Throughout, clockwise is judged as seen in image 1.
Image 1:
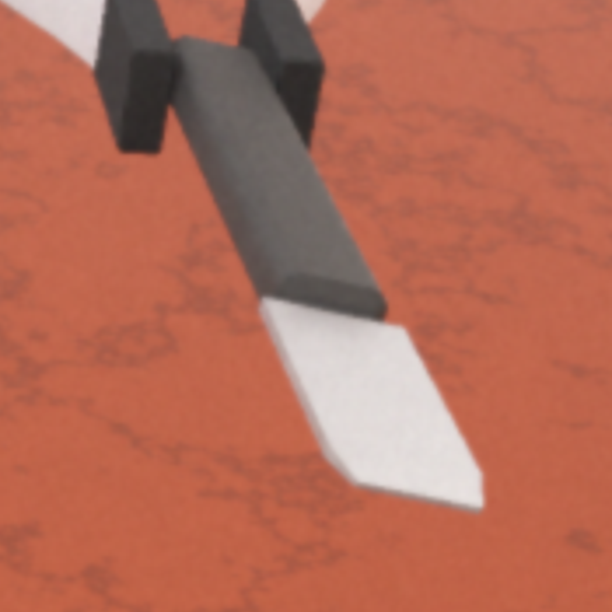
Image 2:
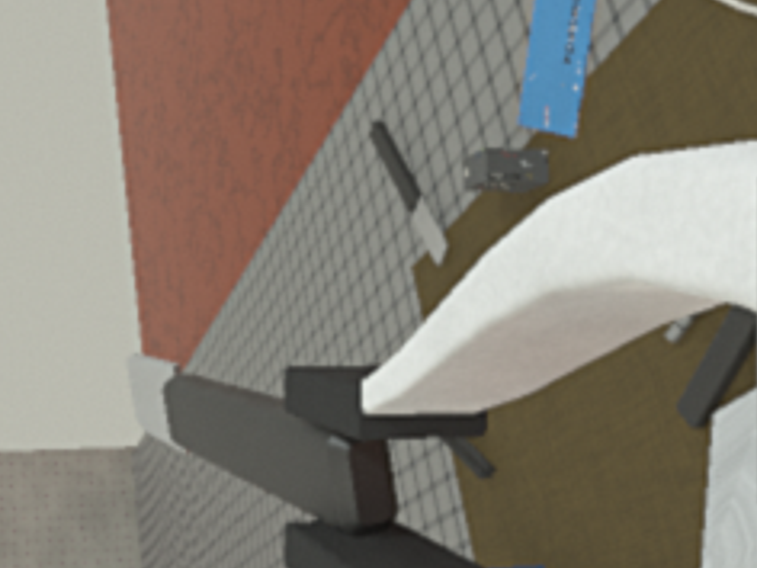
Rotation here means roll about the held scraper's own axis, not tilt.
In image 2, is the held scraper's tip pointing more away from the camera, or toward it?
Away

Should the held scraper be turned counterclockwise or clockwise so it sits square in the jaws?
Counterclockwise
